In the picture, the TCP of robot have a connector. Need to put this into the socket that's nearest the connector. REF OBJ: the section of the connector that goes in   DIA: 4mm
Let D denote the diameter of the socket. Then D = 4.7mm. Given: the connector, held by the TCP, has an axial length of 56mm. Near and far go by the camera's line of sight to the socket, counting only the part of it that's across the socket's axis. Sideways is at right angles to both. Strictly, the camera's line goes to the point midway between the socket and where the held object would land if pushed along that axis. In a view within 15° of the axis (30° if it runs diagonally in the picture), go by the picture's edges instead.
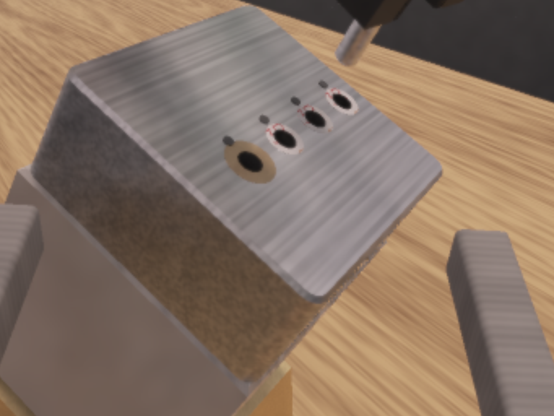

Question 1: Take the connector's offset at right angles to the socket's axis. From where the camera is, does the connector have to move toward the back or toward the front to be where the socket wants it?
back
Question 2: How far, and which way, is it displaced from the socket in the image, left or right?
1.0 mm right
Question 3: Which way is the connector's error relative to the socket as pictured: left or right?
Right
